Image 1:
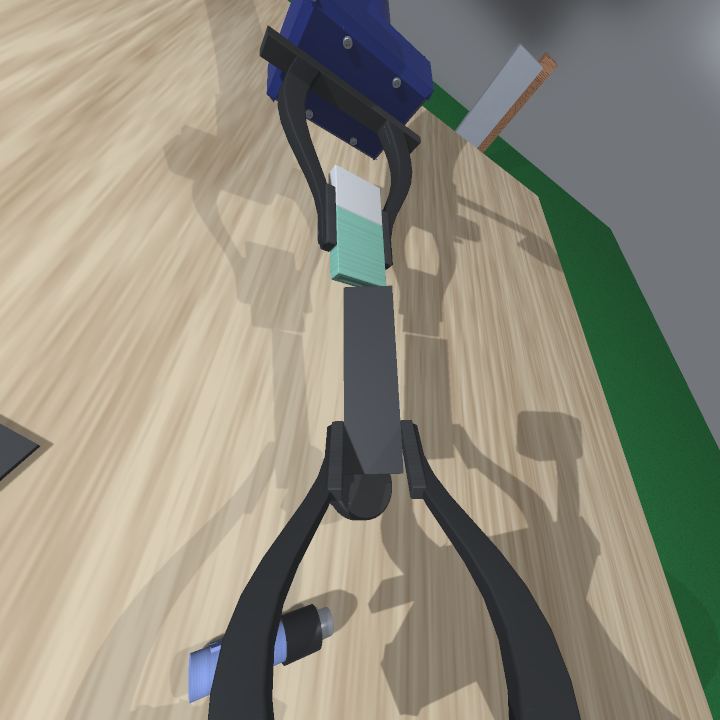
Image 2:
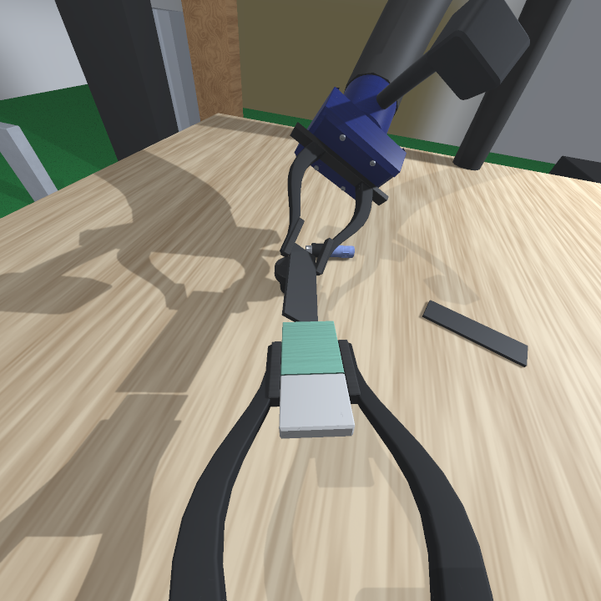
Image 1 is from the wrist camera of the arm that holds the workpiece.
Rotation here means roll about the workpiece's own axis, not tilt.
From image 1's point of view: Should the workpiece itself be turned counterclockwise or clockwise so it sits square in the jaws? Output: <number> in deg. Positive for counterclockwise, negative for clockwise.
-2
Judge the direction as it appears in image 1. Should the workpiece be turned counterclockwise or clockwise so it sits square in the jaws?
clockwise
